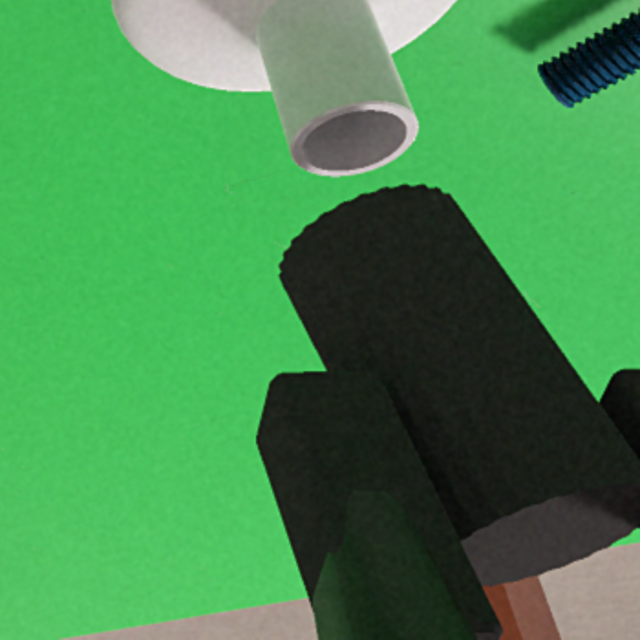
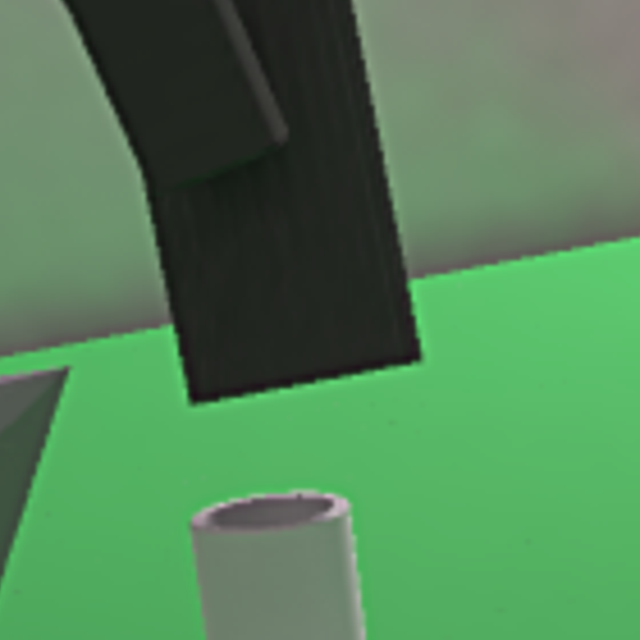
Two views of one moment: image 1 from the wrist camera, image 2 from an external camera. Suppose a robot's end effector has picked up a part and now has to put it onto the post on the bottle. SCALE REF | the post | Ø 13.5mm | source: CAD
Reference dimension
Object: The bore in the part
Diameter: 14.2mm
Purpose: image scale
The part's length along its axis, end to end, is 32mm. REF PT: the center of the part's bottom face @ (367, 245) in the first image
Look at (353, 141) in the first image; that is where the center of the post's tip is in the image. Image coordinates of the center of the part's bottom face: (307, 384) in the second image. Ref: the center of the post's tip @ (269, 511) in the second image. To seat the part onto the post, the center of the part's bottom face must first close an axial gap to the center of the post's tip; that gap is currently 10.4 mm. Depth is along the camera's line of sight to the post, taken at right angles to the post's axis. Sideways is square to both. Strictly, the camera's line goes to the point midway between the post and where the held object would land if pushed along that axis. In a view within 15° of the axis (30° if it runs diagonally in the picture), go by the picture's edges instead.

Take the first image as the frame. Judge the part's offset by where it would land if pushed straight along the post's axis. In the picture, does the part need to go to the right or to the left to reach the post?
It needs to go to the right.
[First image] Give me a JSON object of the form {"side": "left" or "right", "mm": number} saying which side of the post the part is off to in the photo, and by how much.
{"side": "left", "mm": 2.1}
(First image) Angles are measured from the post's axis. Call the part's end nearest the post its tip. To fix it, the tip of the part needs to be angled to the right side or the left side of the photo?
It needs to be angled to the right side.
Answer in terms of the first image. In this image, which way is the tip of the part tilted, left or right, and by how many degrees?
Left, 11 degrees
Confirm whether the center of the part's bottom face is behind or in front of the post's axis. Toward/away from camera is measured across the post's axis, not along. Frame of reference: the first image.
Behind
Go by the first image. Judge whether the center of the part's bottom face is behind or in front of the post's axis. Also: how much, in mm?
4.1 mm behind
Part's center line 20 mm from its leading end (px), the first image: (469, 413)
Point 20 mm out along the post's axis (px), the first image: (410, 303)
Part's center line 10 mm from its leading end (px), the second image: (283, 264)
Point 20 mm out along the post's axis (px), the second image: (237, 274)
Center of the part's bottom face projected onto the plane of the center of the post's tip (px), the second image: (322, 506)
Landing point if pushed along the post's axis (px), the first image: (341, 166)
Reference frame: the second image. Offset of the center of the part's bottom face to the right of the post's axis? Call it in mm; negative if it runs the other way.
4.5
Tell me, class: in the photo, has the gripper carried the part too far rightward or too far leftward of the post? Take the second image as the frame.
It has carried it too far rightward.
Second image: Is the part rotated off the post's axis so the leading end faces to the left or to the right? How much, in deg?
4 deg right
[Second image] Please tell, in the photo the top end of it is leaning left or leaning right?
left
